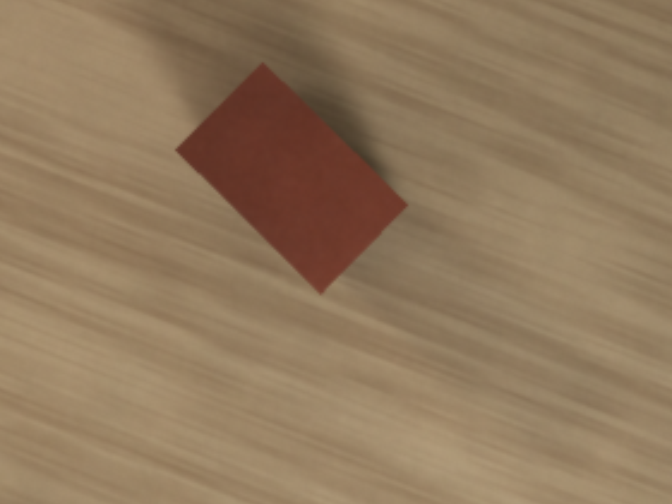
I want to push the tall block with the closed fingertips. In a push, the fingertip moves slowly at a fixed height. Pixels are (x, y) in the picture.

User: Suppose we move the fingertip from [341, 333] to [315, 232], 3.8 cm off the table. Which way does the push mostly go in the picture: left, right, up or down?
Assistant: up

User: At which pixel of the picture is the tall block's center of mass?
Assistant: [301, 178]

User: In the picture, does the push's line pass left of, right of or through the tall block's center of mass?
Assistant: Through it

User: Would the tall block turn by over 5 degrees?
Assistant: No
